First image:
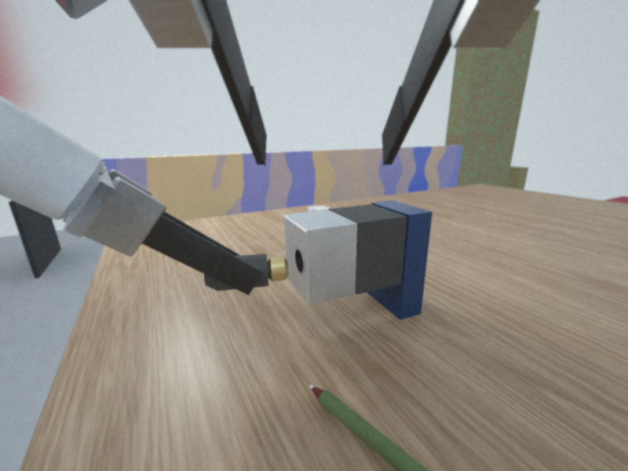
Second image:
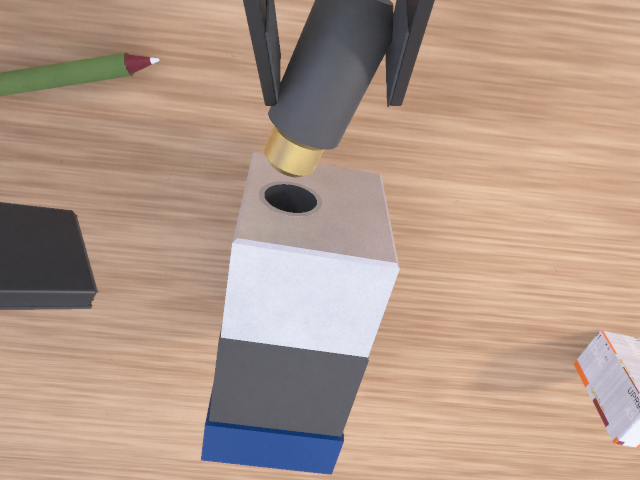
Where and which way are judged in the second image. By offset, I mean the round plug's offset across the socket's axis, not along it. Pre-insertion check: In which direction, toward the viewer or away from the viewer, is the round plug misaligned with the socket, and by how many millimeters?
Away from the viewer, 2 mm
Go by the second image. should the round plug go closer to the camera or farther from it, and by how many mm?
closer to the camera, 2 mm
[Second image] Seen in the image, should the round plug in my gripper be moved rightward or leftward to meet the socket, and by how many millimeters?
Rightward, 3 mm
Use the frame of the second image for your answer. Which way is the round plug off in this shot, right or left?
It's off to the left.
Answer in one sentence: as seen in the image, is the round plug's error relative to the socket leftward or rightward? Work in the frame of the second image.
Its error is leftward.
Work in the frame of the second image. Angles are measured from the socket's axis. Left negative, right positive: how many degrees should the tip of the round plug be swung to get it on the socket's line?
13.4°
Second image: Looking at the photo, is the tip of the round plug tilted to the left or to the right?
To the left.
